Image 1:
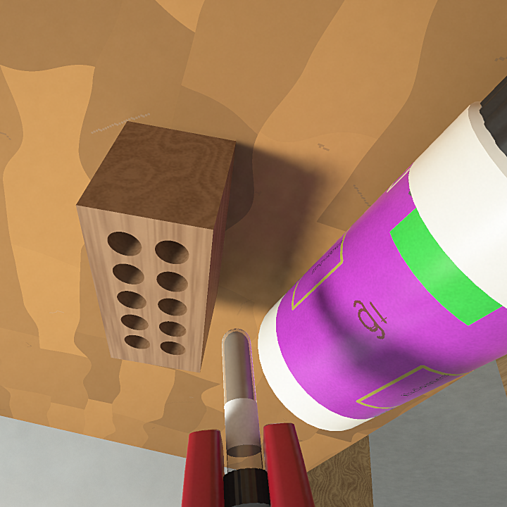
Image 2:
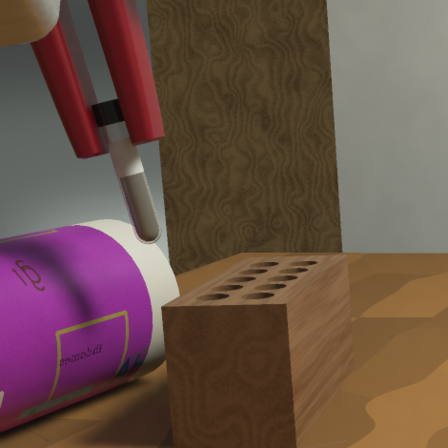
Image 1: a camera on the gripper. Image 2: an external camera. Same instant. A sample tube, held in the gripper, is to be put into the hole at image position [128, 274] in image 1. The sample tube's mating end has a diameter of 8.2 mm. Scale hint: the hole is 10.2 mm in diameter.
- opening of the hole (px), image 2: [270, 286]
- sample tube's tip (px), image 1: [235, 331]
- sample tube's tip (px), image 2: [151, 243]
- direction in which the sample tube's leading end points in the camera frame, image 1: [-0.09, -0.72, 0.69]
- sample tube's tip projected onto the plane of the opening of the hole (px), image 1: [242, 289]
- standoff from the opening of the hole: 15.2 mm
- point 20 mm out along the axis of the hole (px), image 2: [265, 223]
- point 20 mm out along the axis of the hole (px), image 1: [106, 327]
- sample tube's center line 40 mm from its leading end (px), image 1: [246, 481]
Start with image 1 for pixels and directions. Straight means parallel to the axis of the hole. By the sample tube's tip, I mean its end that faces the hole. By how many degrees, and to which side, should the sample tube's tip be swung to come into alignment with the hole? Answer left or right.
11 degrees, right
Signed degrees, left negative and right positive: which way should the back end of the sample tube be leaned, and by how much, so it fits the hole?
-11°
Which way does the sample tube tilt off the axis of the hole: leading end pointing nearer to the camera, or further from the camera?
further
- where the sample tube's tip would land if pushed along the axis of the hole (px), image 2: [156, 291]
